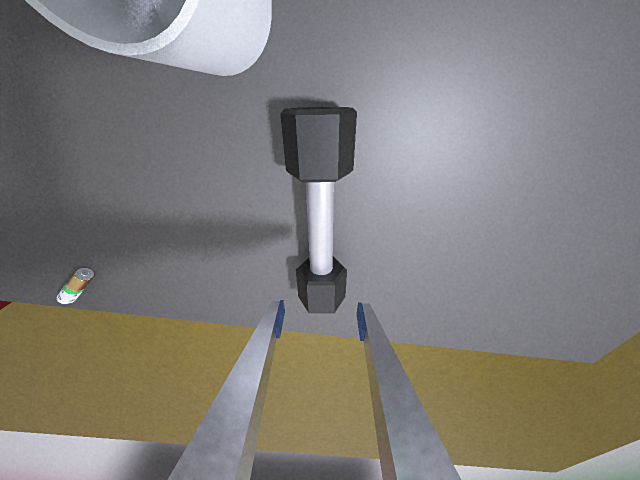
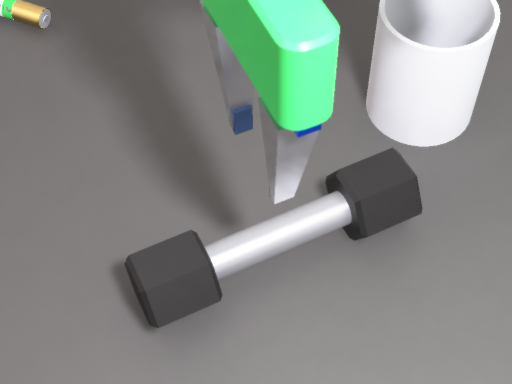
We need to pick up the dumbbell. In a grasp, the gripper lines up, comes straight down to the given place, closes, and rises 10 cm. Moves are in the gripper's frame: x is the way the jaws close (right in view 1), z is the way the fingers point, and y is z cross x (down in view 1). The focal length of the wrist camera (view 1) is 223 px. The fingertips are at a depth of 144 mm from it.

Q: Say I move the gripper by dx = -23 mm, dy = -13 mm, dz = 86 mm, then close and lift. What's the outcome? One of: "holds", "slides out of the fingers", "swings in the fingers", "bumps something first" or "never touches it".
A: bumps something first

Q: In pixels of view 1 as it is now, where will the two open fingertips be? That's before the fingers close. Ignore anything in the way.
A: (273, 224) and (323, 226)

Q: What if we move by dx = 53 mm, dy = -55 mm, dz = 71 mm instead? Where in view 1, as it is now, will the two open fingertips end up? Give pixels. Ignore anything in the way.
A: (361, 188) and (421, 189)

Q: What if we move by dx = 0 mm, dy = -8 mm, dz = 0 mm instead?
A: (283, 297) and (358, 299)
